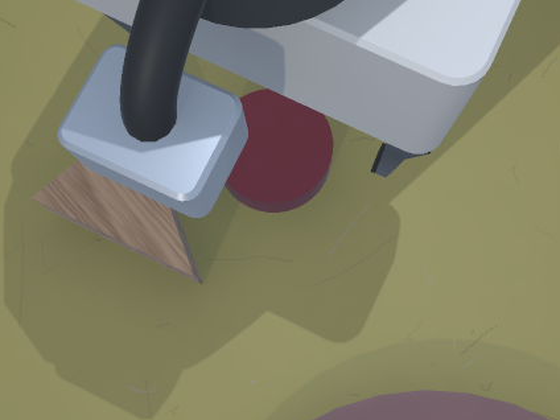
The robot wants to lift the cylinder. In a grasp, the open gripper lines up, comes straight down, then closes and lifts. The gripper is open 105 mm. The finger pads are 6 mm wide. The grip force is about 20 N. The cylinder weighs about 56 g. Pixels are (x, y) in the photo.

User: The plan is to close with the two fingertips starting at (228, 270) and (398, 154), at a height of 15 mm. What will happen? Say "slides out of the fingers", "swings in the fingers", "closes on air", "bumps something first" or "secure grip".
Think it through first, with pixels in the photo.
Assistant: Way in: clear.
Between the pads: nothing. They close 6 mm to the side of it.
Answer: closes on air
